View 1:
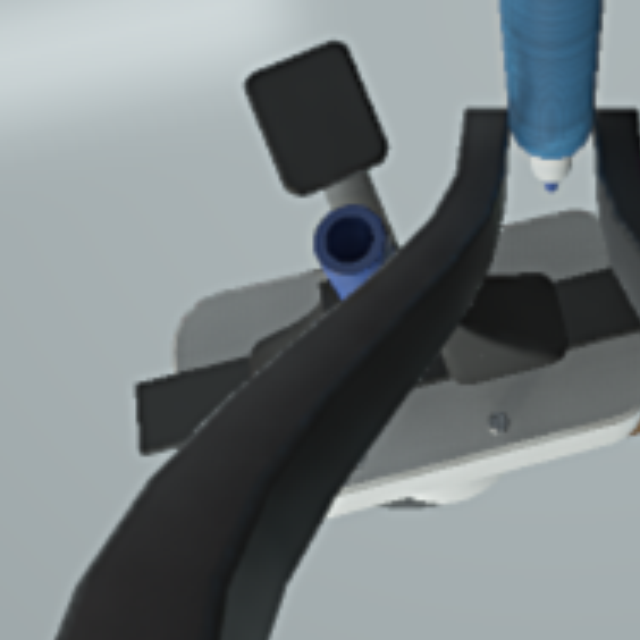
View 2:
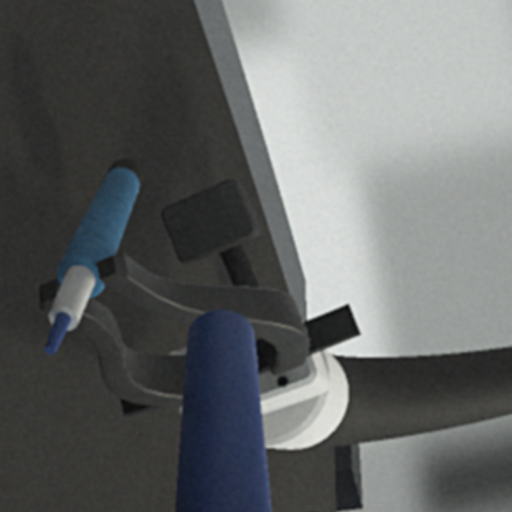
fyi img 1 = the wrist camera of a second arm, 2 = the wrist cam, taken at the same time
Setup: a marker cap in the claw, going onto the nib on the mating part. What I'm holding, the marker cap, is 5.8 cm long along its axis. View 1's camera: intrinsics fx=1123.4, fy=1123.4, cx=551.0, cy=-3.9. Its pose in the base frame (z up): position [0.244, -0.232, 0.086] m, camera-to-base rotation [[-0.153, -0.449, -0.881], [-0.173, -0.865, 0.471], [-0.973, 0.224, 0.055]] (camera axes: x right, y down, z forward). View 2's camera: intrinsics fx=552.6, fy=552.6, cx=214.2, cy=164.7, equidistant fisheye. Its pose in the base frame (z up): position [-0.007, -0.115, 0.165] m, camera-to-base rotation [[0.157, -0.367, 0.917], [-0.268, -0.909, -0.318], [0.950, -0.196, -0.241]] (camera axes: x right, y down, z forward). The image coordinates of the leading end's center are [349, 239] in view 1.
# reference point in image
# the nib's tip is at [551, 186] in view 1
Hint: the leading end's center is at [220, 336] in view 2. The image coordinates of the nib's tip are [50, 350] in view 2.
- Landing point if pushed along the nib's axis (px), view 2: [220, 328]
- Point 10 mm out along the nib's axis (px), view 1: [551, 205]
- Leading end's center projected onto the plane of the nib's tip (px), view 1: [346, 235]

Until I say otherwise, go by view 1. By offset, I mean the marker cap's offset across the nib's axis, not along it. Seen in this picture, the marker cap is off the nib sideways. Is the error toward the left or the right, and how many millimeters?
Toward the left, 34 mm
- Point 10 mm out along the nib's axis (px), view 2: [36, 383]

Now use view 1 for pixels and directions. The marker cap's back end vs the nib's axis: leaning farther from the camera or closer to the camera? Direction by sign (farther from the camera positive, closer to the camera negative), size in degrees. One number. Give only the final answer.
1
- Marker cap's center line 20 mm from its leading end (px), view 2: [221, 412]
